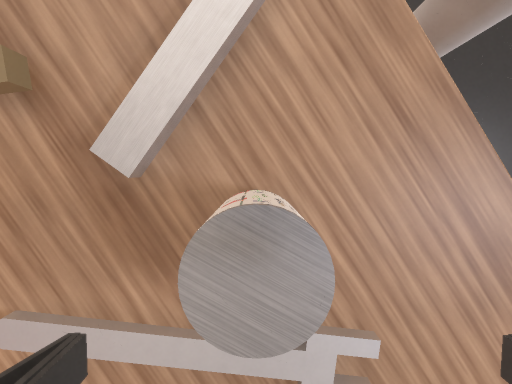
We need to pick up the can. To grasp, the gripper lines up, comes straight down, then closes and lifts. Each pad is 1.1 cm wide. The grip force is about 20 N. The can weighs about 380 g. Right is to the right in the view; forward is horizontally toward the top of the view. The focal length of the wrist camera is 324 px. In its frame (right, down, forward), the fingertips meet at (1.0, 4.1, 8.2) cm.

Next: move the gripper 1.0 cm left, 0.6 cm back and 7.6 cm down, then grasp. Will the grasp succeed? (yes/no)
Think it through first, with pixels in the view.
Open fingertips: (147, 277) and (361, 277)
Their height above the table: 10.4 cm
Way in: clear.
The fingers overlap it by 0.6 cm from their tips.
Width at the pads: 7.3 cm
Once gripped, the pads press on it head-on.
Weight: about 380 g
Center of mass: (256, 252), 0.1 cm horizontally from the middle of where it's gripped
The pads can hold that.
Answer: yes

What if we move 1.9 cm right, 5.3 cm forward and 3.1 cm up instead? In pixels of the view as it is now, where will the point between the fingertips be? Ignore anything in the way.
(450, 127)

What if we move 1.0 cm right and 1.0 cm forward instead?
(335, 315)

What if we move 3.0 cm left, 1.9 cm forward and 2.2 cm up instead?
(142, 321)
